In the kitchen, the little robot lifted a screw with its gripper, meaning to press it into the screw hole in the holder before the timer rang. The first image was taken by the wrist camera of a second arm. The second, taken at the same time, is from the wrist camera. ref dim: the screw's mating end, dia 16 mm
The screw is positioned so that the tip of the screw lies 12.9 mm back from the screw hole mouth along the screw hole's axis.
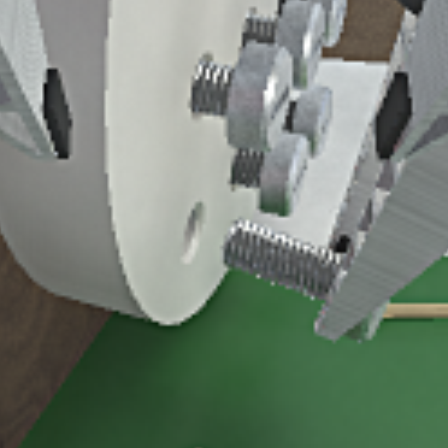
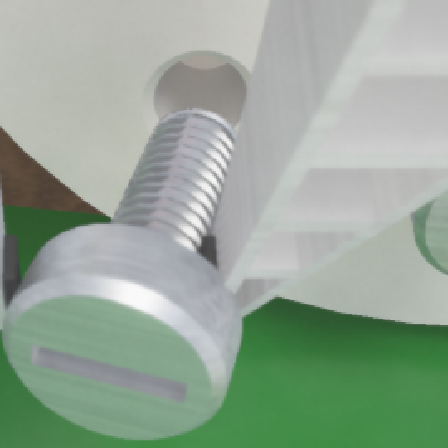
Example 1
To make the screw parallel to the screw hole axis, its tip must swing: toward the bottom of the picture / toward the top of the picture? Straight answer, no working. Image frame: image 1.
down
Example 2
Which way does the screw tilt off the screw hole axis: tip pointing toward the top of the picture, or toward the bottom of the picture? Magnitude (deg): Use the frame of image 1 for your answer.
up, 6.2 deg
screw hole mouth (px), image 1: (193, 232)
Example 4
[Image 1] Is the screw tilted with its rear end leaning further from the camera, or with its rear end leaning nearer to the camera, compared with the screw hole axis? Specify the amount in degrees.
nearer, 7.8 deg
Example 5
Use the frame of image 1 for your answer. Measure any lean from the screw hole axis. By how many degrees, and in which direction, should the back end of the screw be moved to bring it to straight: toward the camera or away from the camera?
7.8°, away from the camera
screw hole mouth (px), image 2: (199, 106)
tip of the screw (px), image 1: (232, 241)
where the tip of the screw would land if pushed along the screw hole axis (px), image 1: (193, 232)
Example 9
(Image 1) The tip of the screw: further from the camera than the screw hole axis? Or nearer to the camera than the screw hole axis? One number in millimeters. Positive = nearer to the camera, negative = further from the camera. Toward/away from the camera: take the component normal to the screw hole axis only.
0.1
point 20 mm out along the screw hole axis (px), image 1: (254, 247)
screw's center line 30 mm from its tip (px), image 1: (320, 273)
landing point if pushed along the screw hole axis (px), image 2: (199, 105)
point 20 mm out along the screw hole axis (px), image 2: (193, 175)
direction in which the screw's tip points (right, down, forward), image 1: [-0.87, -0.31, 0.39]
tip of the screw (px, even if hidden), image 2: (196, 148)
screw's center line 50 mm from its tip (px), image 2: (108, 369)
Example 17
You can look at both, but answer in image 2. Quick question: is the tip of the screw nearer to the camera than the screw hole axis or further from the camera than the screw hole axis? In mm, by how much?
nearer, 0.2 mm
